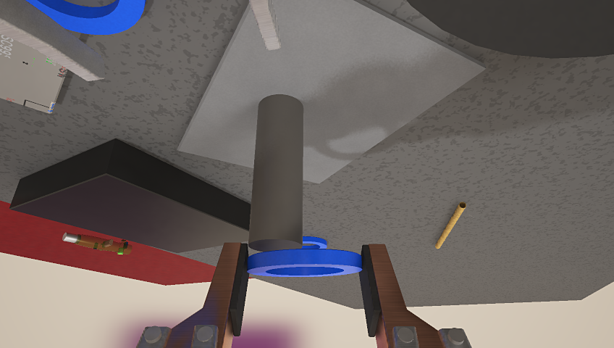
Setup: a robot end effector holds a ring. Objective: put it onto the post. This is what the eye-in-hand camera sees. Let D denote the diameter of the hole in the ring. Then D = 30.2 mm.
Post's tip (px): (275, 246)
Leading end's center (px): (304, 257)
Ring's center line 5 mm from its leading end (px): (304, 271)
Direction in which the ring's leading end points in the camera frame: [-0.02, -0.93, 0.36]
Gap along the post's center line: 2.4 mm
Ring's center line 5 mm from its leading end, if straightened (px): (304, 270)
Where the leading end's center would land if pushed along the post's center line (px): (304, 251)
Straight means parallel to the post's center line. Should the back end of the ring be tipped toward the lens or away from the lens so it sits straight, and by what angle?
Toward the lens, 5°
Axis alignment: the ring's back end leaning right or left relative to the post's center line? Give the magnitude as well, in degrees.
Right, 1 degree
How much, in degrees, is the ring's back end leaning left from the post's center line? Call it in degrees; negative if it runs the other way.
-1
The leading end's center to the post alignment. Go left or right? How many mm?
Left, 11.2 mm
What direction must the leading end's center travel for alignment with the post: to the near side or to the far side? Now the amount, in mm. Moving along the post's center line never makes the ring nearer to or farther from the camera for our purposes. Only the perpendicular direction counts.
Near side, 7.7 mm
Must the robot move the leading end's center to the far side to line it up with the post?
No
